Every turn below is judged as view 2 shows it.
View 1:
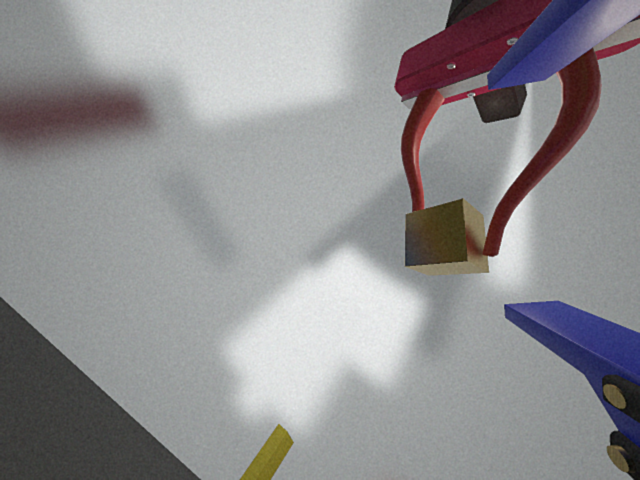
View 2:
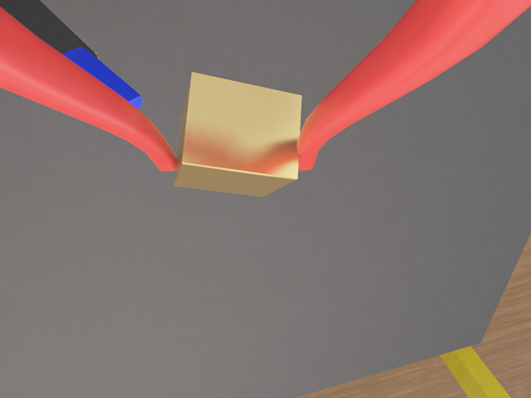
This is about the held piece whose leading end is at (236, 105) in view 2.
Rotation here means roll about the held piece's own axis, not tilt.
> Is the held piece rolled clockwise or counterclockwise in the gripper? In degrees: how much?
Clockwise, 18.4°
